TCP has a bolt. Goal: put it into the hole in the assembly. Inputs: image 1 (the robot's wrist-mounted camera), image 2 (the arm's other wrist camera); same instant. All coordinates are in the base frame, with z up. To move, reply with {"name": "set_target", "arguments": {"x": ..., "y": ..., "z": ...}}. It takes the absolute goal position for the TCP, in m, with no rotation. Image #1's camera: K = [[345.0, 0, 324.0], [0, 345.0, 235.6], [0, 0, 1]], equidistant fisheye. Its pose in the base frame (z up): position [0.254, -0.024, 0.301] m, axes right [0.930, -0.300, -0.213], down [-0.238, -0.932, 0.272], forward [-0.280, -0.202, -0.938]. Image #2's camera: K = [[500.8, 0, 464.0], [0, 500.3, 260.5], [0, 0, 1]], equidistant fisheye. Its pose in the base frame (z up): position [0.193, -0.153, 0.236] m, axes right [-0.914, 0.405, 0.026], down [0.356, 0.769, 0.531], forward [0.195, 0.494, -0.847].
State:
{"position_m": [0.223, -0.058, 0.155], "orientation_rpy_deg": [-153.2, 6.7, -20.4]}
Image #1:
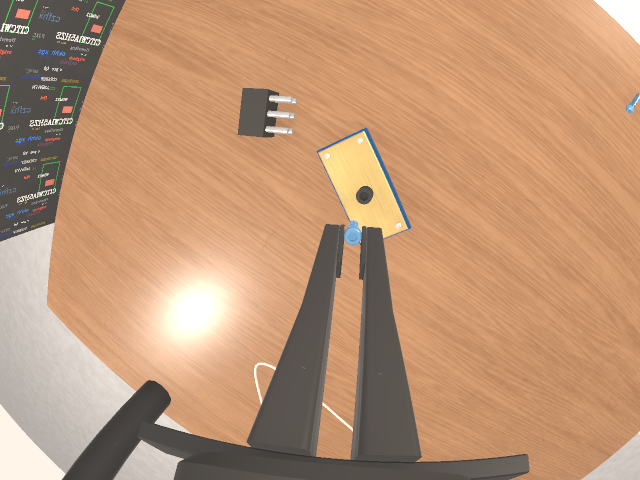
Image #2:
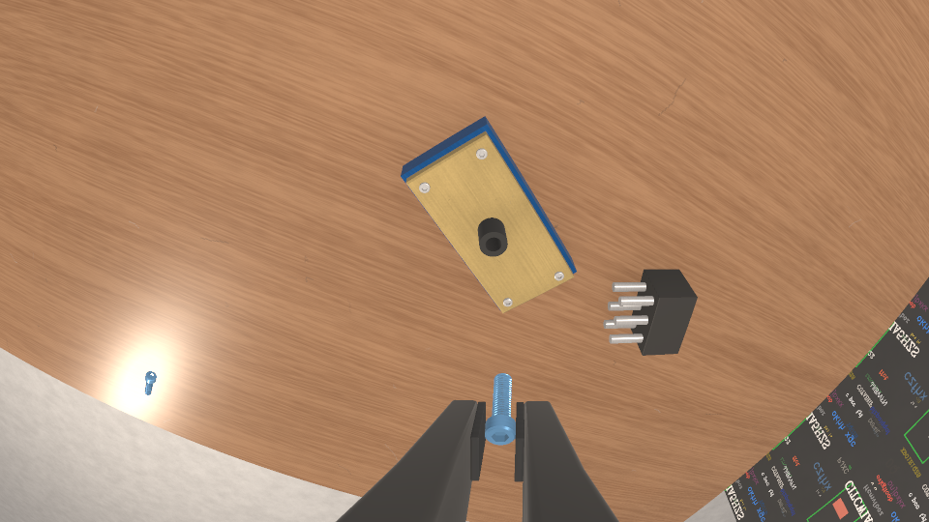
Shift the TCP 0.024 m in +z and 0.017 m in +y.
{"name": "set_target", "arguments": {"x": 0.223, "y": -0.041, "z": 0.179}}
